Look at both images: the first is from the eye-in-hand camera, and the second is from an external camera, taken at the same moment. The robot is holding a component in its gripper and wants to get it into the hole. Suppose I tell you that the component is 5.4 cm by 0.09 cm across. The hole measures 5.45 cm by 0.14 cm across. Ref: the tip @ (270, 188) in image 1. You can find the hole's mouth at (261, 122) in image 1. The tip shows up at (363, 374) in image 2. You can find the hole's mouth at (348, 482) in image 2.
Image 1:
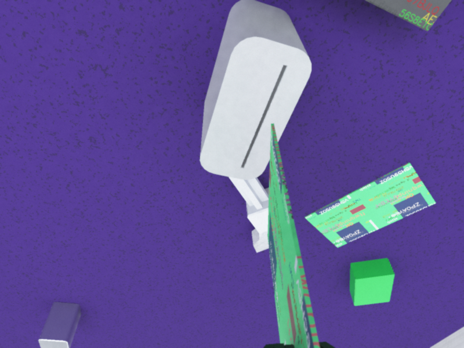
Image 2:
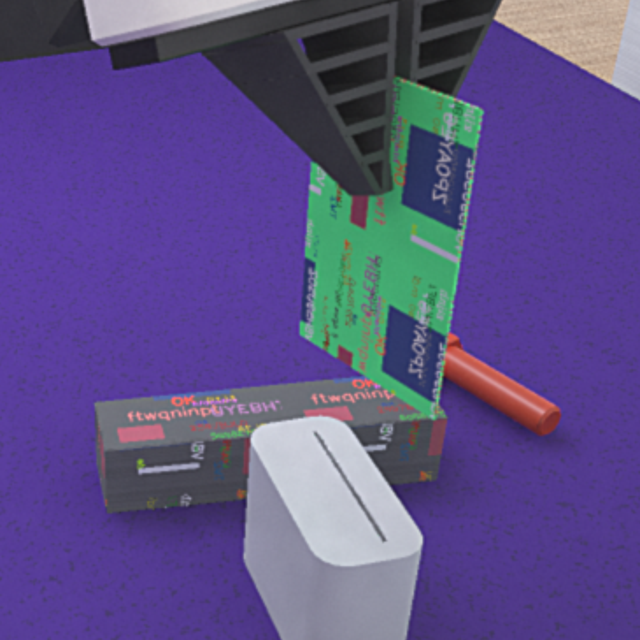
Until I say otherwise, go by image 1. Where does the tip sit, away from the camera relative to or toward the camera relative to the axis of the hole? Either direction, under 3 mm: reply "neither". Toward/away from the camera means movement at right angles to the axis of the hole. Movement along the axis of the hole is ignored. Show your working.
Image 1: tip at (270, 188), hole at (261, 122)
Image 2: tip at (363, 374), hole at (348, 482)
Let g be the gap along the axis, d the offset away from image 1's camera, and s the offset to the right in image 1
s ≈ -0.5 mm
In image 1 it looks 23.1 mm out along the axis: 0.55 g + 0.83 d = 23.1
In image 2 it looks 30.9 mm out along the axis: 0.78 g - 0.36 d + 0.5 s = 30.9
Solving: g = 40.4 mm, d = 1.0 mm
Final answer: neither
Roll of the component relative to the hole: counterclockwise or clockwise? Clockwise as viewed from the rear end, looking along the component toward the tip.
counterclockwise
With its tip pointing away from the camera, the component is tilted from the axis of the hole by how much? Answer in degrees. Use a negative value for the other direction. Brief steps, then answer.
Tip at (270, 188)
50 mm back along its center line: (291, 330)
If it were straight, that would be at (292, 331)
The difference has a component of 1.0 px toward the camera
At about 1.77 px/mm, that's 1.0 / 1.77 = 0.6 mm
Its rear end leans asin(0.6 / 50) = 1° that way, so its tip points away from the camera
Final answer: 1
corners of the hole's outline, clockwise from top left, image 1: (282, 67), (286, 68), (244, 166), (241, 166)
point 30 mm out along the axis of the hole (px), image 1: (268, 166)
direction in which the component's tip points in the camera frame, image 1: [-0.02, -0.66, 0.75]
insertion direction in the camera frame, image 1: [-0.02, -0.66, 0.75]
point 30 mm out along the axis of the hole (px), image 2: (357, 401)
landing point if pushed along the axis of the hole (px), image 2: (350, 485)
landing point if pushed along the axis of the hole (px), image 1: (260, 125)
